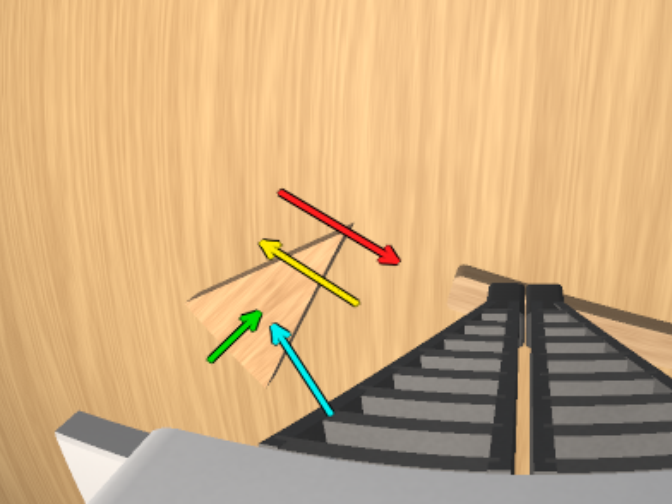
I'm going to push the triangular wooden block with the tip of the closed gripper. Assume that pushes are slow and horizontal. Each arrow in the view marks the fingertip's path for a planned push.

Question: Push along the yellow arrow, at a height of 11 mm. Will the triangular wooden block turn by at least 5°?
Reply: Yes
